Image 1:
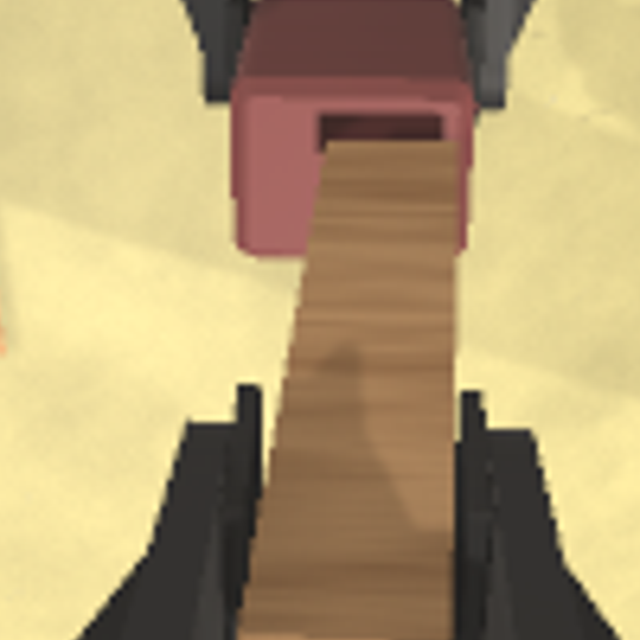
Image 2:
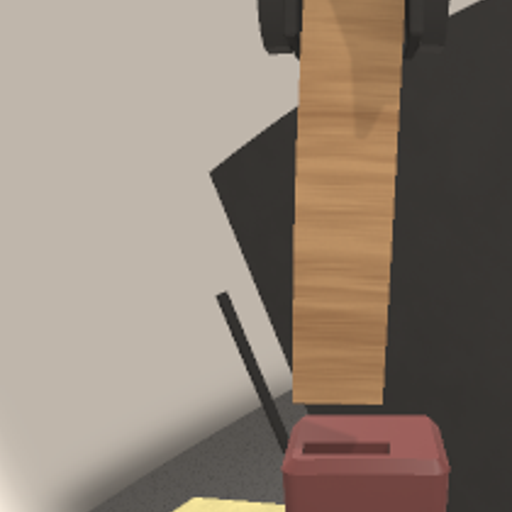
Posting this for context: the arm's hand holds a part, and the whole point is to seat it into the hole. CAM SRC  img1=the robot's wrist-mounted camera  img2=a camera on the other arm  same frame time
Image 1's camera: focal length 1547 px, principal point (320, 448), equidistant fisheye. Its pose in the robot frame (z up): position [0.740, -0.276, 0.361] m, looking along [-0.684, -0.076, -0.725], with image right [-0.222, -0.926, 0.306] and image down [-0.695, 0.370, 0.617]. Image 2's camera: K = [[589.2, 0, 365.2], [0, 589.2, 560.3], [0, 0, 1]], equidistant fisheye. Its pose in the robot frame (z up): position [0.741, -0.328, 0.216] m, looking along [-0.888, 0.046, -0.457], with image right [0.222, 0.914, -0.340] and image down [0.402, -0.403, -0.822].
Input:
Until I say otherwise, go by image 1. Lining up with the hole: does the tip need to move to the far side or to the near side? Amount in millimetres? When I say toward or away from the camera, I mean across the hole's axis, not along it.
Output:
Far side, 0.8 mm

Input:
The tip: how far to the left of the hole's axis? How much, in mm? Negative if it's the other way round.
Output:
-1.6

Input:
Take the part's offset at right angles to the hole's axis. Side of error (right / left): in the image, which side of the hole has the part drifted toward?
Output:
Right
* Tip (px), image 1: (392, 158)

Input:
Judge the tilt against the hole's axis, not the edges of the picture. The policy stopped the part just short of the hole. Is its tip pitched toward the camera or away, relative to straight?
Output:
Its tip is pitched toward the camera.

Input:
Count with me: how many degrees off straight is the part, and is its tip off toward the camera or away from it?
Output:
2 degrees, toward the camera.
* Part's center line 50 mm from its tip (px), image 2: (346, 145)
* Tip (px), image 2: (337, 399)
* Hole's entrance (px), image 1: (380, 132)
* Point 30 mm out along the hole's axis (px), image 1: (380, 224)
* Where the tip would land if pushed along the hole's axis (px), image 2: (338, 450)
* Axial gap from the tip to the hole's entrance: 11.1 mm
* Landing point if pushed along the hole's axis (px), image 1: (391, 127)

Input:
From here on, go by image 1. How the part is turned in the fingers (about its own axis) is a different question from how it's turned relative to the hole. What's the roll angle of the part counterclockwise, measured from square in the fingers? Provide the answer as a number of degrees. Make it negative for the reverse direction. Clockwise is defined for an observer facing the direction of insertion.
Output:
3
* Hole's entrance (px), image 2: (346, 448)
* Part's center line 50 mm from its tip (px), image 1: (373, 359)
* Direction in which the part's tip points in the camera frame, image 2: [-0.04, 0.83, 0.55]
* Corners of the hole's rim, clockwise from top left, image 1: (316, 110), (446, 113), (444, 155), (315, 152)
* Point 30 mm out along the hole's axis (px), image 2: (344, 306)
